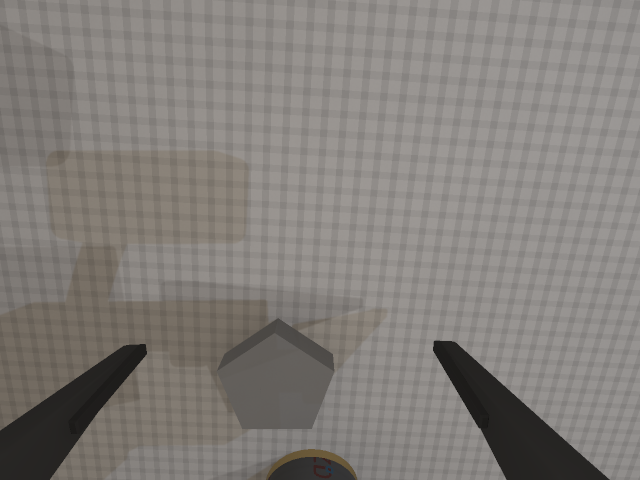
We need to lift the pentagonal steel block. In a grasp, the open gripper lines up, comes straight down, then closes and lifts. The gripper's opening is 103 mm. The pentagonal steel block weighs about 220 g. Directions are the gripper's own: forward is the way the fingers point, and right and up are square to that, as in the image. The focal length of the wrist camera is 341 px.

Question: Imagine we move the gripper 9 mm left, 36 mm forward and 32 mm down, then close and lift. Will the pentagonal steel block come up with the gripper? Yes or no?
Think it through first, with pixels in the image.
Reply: Open fingertips: (172, 366) and (384, 364)
Their height above the table: 7 mm
Way in: clear.
The fingers overlap it by 7 mm from their tips.
Width at the pads: 54 mm
Once gripped, the pads press on it about 10° from head-on.
Weight: about 220 g
Center of mass: (277, 378), 7 mm horizontally from the middle of where it's gripped
The pads can hold that.
Answer: Yes

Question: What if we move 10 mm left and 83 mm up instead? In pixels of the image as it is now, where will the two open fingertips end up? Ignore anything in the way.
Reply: (77, 100) and (421, 98)

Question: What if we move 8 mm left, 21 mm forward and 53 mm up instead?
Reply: (132, 194) and (403, 191)
